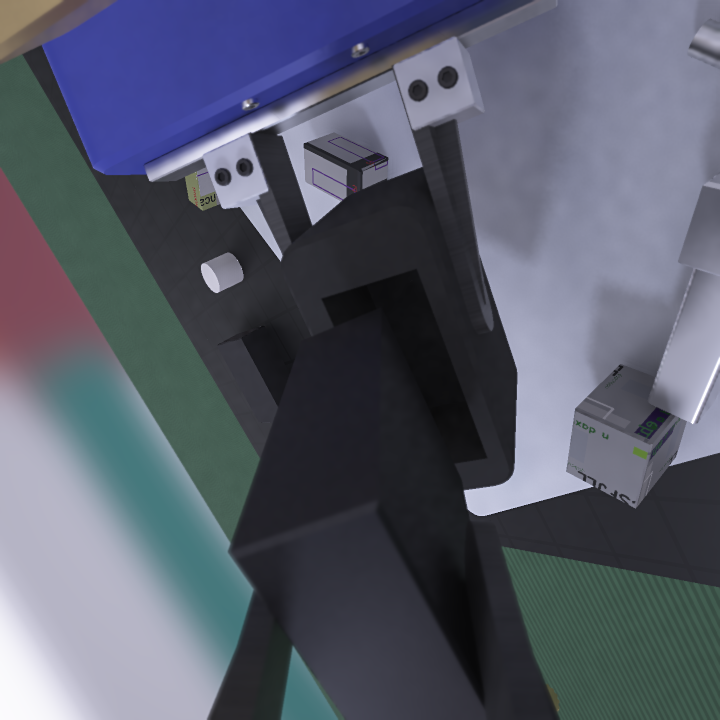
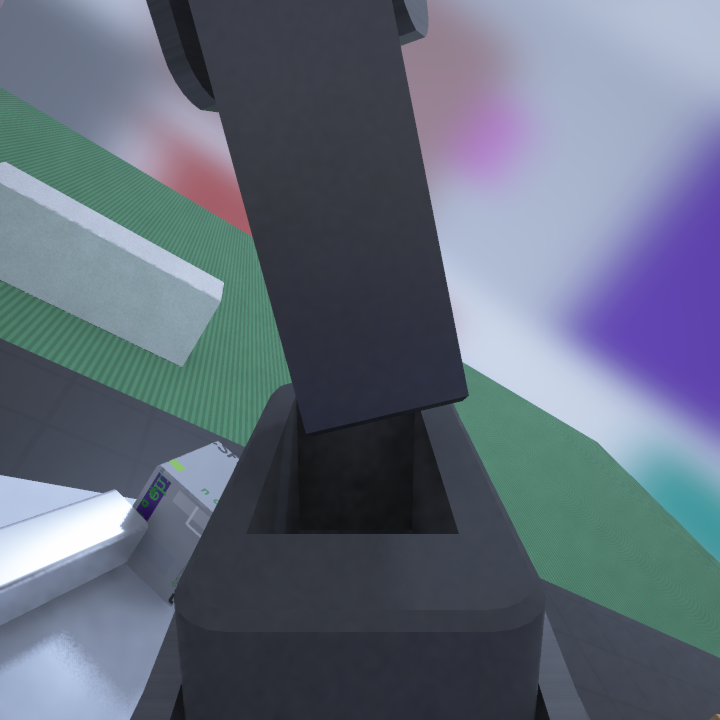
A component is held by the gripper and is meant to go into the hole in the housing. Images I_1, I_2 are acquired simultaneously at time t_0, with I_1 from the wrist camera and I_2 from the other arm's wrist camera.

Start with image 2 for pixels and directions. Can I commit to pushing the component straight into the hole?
No. Swing the component's back end 13.1° right, pivoting on its leading end. Twist it 2.5° clockwise, as seen from its back end. Move the component 3.7 mm left. Then push it straight in.
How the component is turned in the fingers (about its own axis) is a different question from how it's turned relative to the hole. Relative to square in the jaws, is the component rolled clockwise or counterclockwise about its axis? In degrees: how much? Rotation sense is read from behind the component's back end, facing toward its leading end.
Counterclockwise, 23.8°
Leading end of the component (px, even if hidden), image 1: [385, 411]
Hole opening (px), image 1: [407, 381]
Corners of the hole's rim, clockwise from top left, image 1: [321, 298], [416, 268], [487, 458], [399, 472]
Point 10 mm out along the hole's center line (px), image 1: [400, 399]
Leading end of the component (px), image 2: [374, 369]
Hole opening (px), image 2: [354, 444]
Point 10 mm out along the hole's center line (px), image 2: [354, 394]
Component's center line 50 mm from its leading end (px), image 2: [307, 82]
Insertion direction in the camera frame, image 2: [0.00, 0.97, 0.25]
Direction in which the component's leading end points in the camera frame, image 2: [0.23, 0.95, 0.24]
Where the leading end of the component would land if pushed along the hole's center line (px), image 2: [374, 443]
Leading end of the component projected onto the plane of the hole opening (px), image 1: [396, 384]
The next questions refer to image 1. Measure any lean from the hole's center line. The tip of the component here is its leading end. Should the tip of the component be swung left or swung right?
It should be swung right.
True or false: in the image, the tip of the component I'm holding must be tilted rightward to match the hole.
True
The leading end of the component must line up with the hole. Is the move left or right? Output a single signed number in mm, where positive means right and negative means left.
2.8
